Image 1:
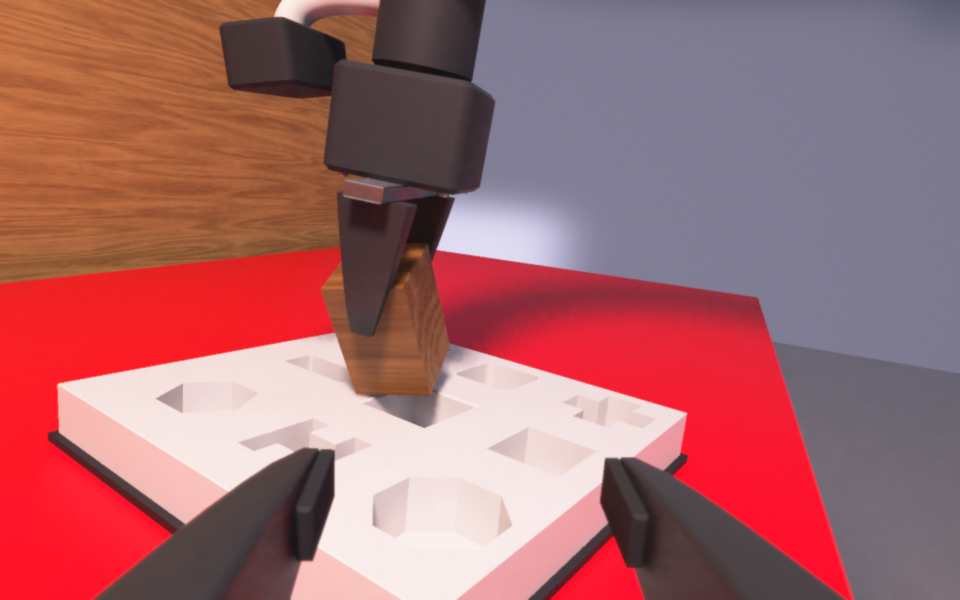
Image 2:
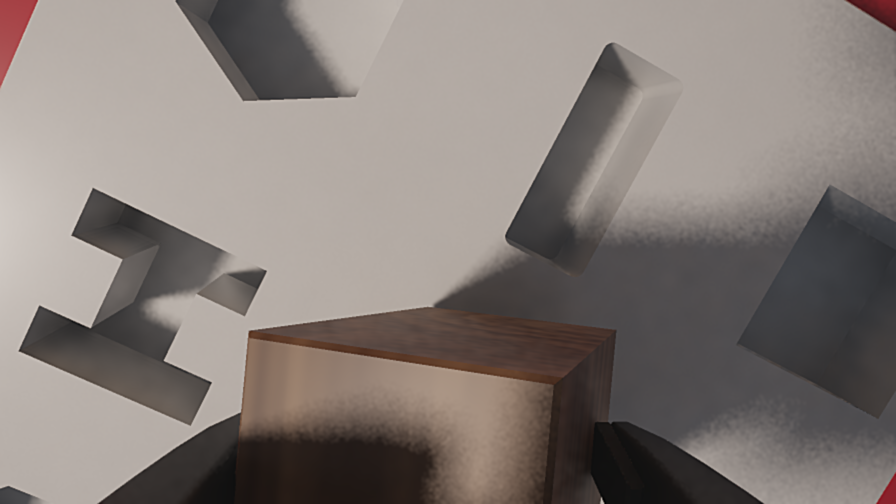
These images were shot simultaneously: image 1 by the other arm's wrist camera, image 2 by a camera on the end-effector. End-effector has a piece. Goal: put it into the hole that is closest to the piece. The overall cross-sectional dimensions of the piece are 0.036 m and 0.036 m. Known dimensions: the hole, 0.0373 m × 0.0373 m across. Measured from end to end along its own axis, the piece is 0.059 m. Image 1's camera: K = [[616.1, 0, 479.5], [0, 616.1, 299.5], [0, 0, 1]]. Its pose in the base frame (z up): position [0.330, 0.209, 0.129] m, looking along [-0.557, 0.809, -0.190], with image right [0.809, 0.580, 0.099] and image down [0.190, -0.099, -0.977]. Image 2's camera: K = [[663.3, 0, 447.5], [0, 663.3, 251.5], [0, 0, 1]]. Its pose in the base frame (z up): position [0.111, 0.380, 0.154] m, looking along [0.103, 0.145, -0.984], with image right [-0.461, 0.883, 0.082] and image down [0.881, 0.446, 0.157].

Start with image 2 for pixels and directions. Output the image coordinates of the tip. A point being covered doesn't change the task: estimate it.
(509, 413)
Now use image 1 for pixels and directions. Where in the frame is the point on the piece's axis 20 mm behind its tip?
(395, 336)
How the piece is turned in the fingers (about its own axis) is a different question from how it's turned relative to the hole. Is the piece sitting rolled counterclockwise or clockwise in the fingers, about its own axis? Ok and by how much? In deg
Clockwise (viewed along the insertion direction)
clockwise, 3 degrees
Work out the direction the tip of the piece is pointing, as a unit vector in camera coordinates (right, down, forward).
[0.14, 0.83, 0.54]
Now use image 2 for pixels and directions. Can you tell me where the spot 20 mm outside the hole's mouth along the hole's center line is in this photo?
(448, 497)
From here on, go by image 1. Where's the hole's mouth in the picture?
(419, 403)
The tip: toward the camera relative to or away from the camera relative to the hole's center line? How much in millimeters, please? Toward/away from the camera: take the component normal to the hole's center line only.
away, 14.4 mm
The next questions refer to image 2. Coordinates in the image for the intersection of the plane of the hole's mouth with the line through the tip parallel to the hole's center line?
(500, 392)
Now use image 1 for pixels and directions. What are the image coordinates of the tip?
(404, 370)
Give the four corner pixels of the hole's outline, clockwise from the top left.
(361, 401), (416, 384), (476, 405), (424, 426)
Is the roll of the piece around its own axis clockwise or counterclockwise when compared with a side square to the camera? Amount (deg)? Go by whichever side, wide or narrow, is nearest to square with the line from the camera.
clockwise, 27 degrees
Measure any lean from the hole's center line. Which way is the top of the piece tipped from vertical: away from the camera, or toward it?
toward
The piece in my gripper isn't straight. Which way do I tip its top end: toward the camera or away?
Away from the camera.
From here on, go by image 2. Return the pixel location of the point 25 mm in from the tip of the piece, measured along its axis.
(469, 445)
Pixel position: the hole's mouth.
(440, 446)
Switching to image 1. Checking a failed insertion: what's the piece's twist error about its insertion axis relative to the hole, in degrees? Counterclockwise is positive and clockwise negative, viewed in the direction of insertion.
23°
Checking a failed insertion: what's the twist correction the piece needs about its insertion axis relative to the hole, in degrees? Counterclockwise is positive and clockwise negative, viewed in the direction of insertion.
-23°
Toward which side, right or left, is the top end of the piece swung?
left
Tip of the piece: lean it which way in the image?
Left
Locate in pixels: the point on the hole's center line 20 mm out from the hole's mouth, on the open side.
(423, 361)
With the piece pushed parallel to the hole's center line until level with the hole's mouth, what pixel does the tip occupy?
(403, 391)
